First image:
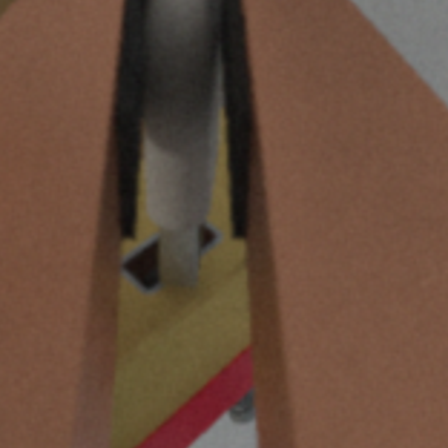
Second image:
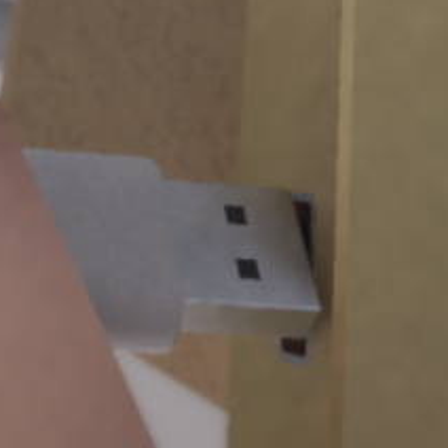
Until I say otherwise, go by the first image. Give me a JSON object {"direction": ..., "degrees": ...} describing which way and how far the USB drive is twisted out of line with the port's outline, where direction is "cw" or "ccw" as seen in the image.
{"direction": "ccw", "degrees": 37}
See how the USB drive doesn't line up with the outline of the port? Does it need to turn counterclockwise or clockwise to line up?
clockwise
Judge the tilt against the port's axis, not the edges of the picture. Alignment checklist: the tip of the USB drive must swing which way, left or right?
left
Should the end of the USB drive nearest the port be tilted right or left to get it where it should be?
left
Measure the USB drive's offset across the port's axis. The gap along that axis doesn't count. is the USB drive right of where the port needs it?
yes
